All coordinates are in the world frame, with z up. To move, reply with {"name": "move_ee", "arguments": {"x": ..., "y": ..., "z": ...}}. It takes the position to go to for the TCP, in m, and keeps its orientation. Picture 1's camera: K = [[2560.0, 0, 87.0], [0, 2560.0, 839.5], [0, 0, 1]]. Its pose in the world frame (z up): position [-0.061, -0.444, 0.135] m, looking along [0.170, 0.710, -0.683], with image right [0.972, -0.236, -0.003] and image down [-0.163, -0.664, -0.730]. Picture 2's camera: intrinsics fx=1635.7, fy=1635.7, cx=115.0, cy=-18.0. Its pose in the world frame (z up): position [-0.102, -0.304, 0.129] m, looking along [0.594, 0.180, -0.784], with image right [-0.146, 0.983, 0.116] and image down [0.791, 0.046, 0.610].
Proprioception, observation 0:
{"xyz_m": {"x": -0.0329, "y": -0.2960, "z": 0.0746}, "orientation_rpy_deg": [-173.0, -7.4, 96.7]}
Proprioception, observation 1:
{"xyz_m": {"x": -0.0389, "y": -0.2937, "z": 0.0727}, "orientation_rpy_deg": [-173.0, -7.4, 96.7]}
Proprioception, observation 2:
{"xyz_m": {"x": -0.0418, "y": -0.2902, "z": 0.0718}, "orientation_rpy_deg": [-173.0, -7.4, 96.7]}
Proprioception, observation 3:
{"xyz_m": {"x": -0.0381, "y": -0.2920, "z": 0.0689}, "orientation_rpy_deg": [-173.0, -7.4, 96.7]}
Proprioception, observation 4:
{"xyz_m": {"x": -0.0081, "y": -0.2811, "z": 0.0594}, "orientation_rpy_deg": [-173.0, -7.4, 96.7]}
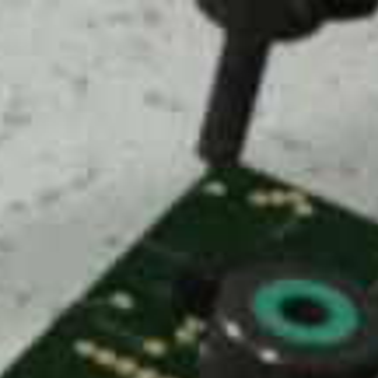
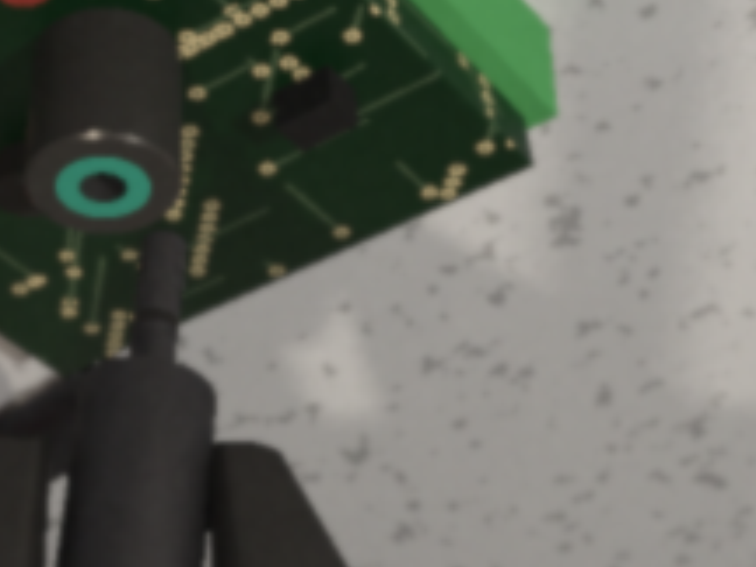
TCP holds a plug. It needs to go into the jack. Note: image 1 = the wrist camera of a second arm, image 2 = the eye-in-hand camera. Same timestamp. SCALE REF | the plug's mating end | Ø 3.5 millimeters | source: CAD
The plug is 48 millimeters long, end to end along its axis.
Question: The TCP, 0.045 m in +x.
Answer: {"name": "move_ee", "arguments": {"x": 0.0369, "y": -0.2811, "z": 0.0594}}

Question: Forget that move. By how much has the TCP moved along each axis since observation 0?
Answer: {"x": 0.0248, "y": 0.0149, "z": -0.0152}
